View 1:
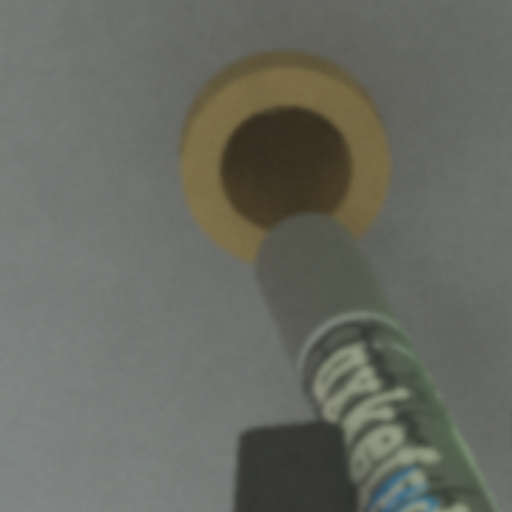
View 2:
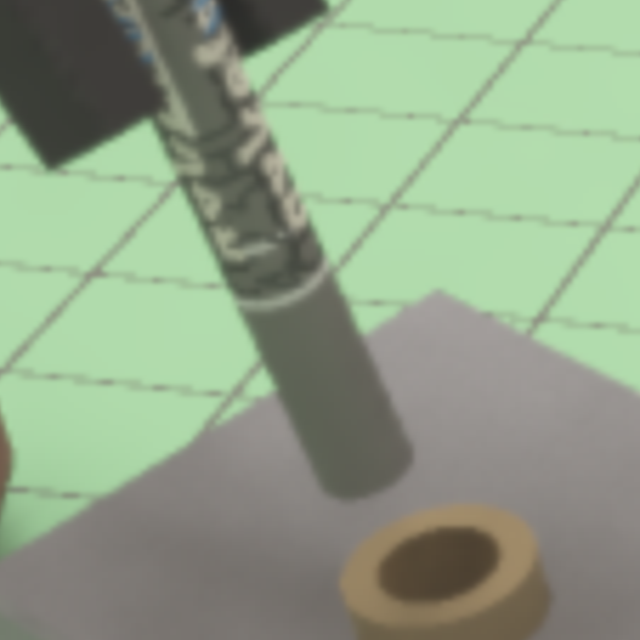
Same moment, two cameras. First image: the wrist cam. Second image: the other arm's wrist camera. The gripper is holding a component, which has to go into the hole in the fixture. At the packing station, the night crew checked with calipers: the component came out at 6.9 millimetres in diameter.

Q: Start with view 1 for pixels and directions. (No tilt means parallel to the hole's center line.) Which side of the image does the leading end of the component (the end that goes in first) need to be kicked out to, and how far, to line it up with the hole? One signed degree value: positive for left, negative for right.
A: -5.8°
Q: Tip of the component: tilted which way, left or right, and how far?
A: 5.8° to the left
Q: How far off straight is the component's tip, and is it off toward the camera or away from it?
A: 2.6°, toward the camera
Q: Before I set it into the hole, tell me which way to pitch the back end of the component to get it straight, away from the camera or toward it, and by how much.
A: Toward the camera by 2.6°
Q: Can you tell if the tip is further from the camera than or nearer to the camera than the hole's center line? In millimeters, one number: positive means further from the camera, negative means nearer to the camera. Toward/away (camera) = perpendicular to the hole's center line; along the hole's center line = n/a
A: 4.1
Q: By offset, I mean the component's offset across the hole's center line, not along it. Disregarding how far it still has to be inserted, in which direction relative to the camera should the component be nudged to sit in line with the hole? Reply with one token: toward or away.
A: toward
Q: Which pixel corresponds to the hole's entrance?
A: (286, 169)
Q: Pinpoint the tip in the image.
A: (307, 264)
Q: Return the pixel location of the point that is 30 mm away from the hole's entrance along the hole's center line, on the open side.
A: (315, 332)
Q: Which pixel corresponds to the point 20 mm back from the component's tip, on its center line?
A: (367, 389)
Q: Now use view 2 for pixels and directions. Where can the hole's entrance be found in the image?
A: (438, 564)
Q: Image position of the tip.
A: (366, 467)
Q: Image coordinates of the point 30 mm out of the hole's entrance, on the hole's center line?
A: (331, 202)
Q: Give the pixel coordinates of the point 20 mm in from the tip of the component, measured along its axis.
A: (262, 239)
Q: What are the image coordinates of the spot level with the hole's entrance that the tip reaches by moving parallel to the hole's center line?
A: (392, 552)
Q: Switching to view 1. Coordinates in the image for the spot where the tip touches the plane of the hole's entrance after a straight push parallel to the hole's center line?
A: (301, 227)
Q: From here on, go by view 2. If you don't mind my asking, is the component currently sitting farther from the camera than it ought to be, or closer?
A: farther
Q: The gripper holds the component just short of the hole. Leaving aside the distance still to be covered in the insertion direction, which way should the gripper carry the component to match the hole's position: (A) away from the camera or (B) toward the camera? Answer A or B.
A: B
